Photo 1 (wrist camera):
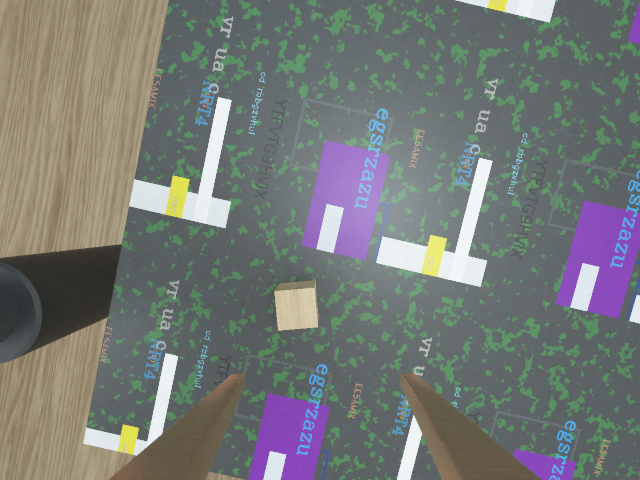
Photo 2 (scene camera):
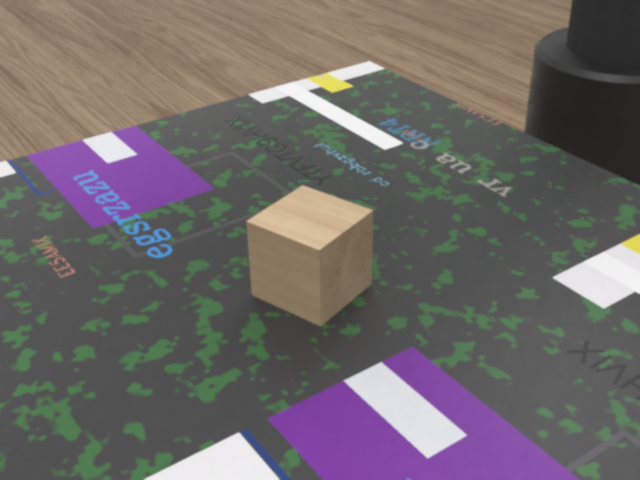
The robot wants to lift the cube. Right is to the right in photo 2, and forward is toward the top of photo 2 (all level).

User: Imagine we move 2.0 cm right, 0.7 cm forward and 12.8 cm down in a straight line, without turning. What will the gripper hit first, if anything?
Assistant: Nothing
